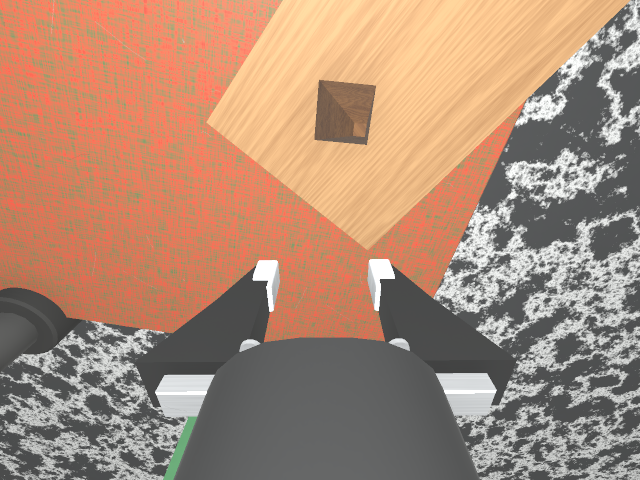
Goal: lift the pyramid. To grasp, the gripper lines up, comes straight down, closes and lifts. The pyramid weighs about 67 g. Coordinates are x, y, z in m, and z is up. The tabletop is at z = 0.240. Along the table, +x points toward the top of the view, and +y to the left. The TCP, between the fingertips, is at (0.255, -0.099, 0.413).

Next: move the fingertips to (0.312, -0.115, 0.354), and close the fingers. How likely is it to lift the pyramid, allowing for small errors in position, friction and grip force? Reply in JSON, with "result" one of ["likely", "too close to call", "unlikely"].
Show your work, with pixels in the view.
Open fingertips: (316, 123) and (390, 122)
Their height above the table: 0.114 m
Way in: clear.
The fingers overlap it by 0.007 m from their tips.
Width at the pads: 0.008 m
Once gripped, the pads press on it about 10° from head-on.
Weight: about 67 g
Center of mass: (347, 116), 0.002 m horizontally from the middle of where it's gripped
The pads can hold that.
Answer: {"result": "likely"}
